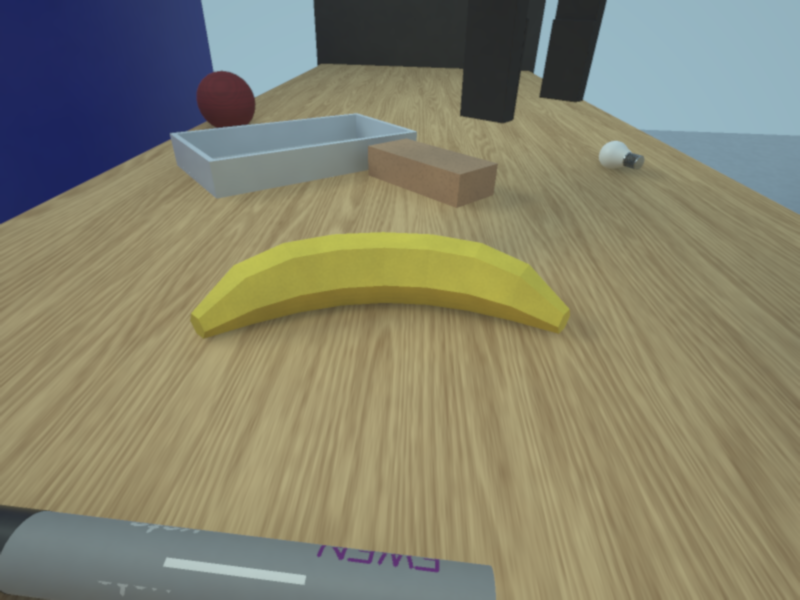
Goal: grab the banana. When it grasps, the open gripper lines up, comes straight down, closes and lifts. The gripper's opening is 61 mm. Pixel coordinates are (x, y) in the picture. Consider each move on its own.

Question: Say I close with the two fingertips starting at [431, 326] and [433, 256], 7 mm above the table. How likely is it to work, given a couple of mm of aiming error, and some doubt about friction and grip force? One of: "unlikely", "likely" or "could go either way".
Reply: likely

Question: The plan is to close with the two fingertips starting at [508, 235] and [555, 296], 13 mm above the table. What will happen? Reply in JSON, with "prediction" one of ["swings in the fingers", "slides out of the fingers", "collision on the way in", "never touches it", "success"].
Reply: {"prediction": "collision on the way in"}

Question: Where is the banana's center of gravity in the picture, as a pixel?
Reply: [384, 277]

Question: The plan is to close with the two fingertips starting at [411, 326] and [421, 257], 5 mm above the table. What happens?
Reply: It's held firmly, and lifts cleanly.

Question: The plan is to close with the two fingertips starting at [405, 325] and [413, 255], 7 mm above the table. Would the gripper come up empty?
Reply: No.

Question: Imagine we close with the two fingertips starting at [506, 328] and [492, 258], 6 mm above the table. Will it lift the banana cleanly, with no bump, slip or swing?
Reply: Yes.

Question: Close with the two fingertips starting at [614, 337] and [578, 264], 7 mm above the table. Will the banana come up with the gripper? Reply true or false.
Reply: false

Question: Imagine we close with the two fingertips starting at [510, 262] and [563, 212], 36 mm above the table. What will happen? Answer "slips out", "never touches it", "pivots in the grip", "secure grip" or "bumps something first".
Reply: never touches it

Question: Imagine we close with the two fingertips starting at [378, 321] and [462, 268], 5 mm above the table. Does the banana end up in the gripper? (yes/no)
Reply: yes

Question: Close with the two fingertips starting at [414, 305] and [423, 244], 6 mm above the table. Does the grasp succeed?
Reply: Yes.
